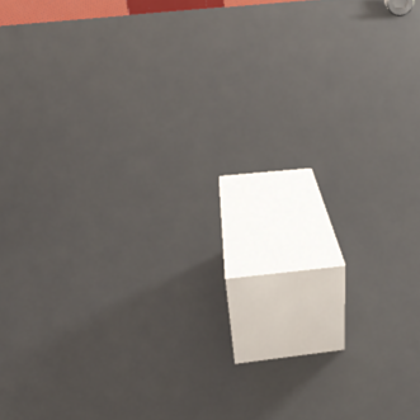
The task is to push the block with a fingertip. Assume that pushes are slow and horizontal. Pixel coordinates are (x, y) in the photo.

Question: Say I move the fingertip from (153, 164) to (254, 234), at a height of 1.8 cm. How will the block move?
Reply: It slides along with almost no turn.
